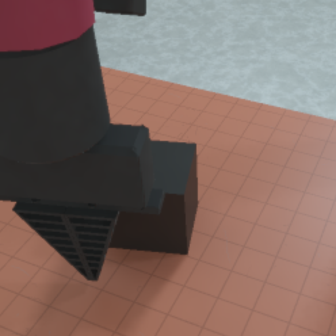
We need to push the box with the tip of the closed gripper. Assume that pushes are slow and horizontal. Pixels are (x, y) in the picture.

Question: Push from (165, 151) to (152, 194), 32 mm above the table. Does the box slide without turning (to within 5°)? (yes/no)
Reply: yes
